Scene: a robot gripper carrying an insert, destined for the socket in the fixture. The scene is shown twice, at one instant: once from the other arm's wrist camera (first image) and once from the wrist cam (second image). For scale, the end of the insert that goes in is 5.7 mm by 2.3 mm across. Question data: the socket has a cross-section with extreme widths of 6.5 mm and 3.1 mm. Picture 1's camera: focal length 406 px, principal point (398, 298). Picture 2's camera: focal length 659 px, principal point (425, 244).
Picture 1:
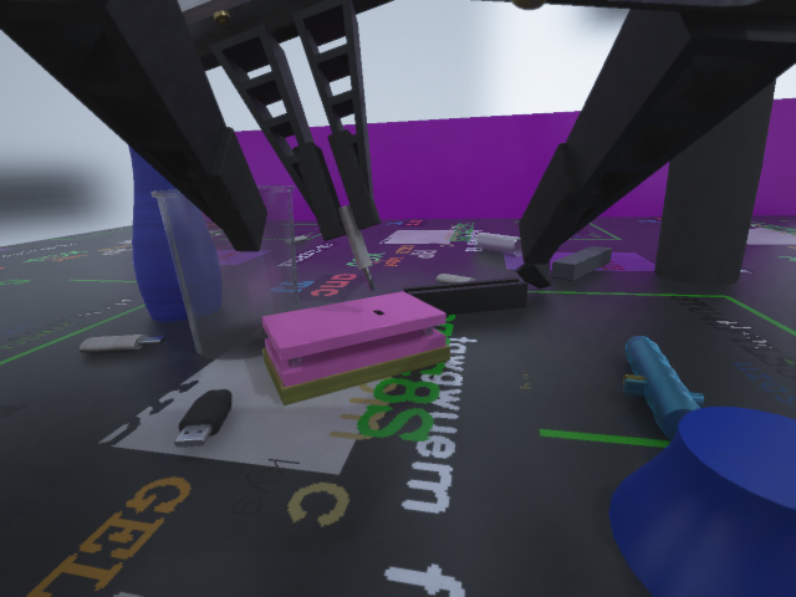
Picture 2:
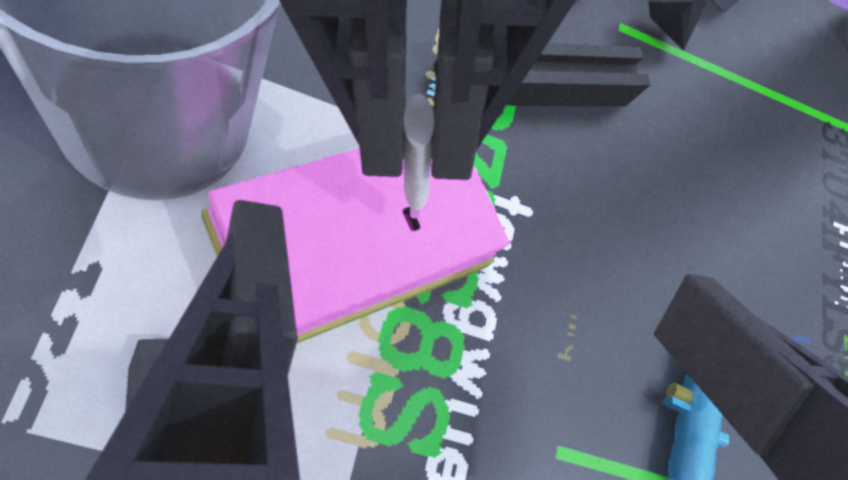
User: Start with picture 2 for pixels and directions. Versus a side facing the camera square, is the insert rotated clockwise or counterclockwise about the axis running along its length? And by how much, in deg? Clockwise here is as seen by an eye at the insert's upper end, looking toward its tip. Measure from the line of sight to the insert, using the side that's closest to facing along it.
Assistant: 3° counterclockwise

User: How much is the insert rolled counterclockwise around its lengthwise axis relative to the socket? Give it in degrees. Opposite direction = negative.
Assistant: -25

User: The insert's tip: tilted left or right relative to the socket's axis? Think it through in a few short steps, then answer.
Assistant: Tip at (415, 207)
30 mm back along its center line: (418, 131)
If it were straight, that would be at (461, 151)
The difference has a component of 40.8 px left
At about 5.09 px/mm, that's 40.8 / 5.09 = 8.0 mm
Its upper end leans asin(8.0 / 30) = 15° that way, so its tip points right
Final answer: right

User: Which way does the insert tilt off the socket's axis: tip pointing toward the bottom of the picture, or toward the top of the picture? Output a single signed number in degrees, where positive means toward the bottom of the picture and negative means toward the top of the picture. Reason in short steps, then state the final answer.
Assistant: Tip at (415, 207)
30 mm back along its center line: (418, 131)
If it were straight, that would be at (461, 151)
The difference has a component of 17.6 px toward the top of the picture
At about 4.78 px/mm, that's 17.6 / 4.78 = 3.7 mm
Its upper end leans asin(3.7 / 30) = 7° that way, so its tip points toward the bottom of the picture
Final answer: +7

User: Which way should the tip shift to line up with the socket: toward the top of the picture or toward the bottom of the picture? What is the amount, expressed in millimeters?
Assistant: 0.9 mm up

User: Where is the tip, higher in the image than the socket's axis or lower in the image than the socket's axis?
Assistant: lower

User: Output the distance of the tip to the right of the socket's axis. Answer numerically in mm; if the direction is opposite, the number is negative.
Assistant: -1.9

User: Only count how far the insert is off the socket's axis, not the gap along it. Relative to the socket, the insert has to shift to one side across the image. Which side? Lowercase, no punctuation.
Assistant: right

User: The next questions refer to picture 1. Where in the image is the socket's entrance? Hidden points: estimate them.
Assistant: (378, 312)

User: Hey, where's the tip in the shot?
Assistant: (372, 290)

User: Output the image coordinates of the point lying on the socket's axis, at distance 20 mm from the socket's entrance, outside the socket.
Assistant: (376, 263)

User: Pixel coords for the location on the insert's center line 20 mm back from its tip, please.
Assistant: (356, 241)

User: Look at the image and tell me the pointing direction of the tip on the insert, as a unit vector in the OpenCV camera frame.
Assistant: [0.30, 0.94, 0.18]

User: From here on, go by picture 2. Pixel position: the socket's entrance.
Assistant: (411, 218)

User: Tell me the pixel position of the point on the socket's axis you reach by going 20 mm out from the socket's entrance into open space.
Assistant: (437, 188)

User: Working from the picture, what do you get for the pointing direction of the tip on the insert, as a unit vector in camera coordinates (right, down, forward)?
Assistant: [-0.03, 0.43, 0.90]

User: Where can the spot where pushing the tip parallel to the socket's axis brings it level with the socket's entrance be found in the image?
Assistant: (403, 221)

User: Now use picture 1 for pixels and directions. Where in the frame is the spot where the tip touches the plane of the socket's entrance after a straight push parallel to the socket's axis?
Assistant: (374, 313)

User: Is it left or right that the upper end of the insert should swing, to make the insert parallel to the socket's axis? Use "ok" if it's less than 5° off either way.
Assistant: right

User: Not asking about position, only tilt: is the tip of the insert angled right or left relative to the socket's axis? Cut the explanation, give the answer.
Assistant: right
